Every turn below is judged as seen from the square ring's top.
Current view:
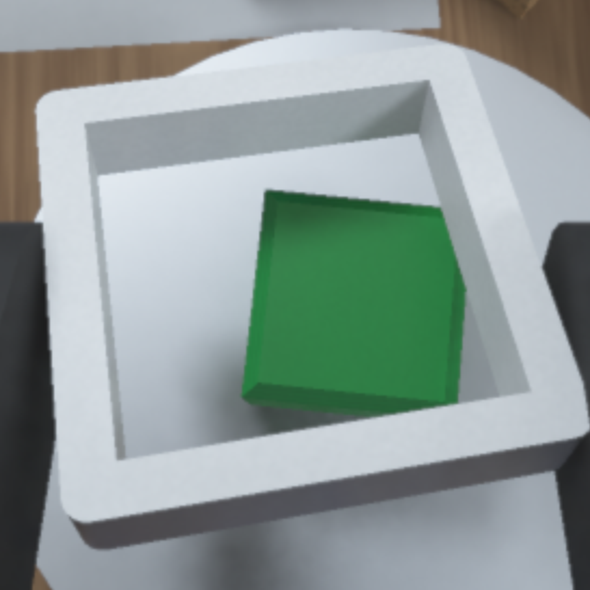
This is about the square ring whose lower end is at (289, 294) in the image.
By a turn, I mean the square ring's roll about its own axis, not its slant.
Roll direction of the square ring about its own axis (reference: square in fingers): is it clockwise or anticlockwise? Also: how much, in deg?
11° anticlockwise

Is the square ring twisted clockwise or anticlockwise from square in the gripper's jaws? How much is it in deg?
11° anticlockwise
